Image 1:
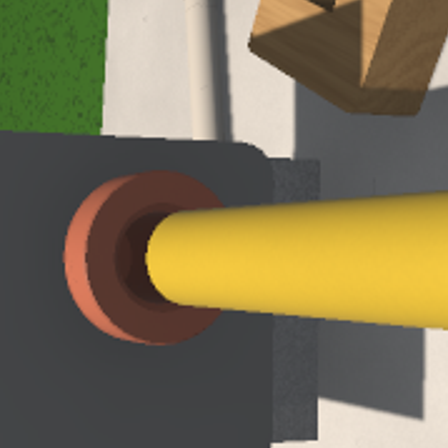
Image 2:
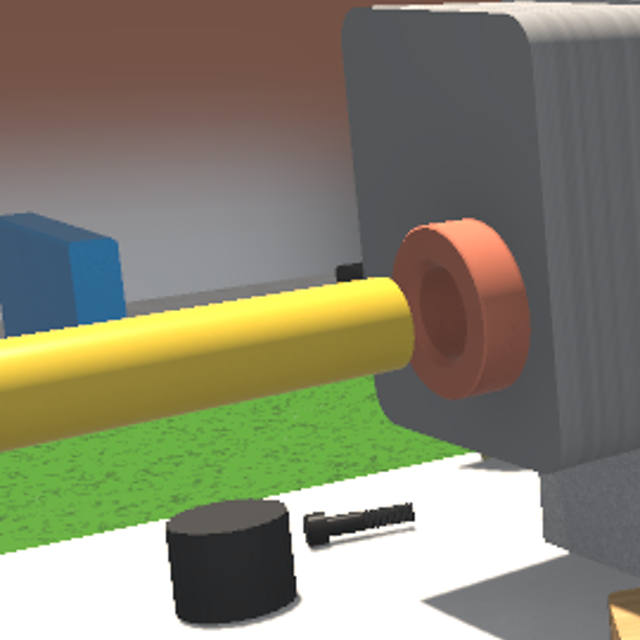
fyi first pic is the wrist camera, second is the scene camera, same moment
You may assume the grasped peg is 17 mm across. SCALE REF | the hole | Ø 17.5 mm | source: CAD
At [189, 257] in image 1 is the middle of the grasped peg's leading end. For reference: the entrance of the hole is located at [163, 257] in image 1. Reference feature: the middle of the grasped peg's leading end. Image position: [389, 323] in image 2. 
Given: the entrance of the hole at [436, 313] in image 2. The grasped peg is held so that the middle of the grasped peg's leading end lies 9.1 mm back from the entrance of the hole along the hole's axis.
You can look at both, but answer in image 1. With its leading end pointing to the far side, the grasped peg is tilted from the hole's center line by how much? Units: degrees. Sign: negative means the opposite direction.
0
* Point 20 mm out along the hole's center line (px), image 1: [221, 258]
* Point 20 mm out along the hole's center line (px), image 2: [329, 333]
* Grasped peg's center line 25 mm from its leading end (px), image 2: [247, 349]
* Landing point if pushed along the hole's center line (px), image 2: [436, 314]
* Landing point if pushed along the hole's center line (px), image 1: [164, 257]
